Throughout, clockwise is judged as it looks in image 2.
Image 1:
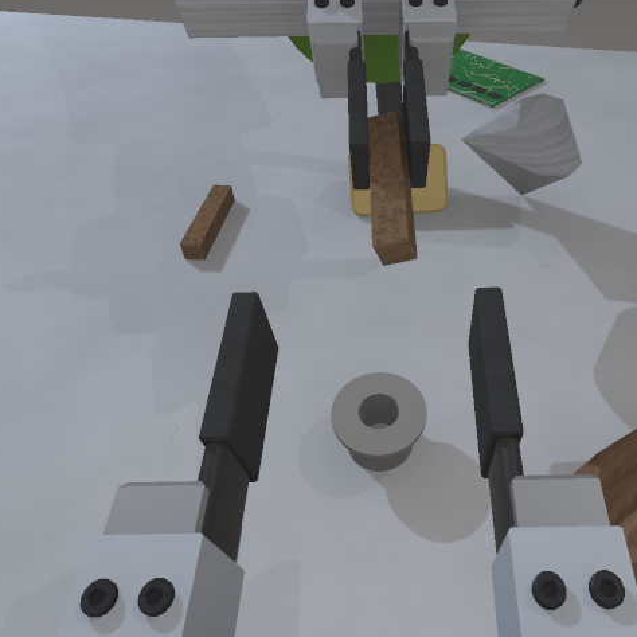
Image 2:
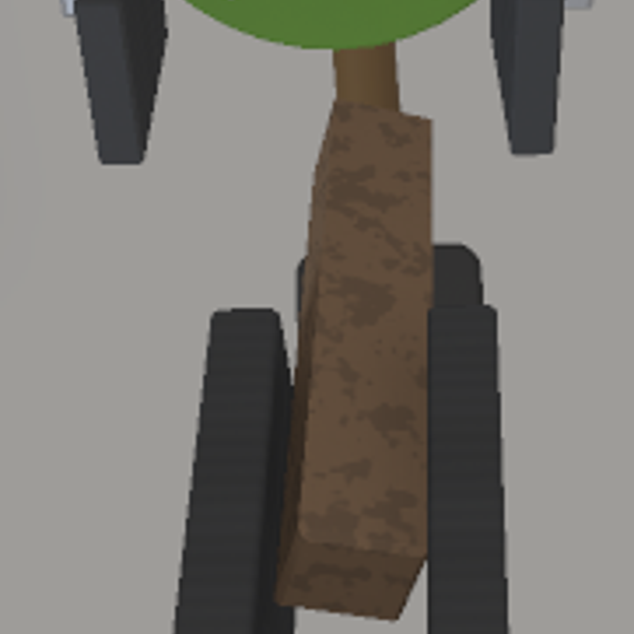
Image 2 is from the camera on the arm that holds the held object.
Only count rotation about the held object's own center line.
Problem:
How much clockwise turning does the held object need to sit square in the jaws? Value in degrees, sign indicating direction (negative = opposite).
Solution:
-17
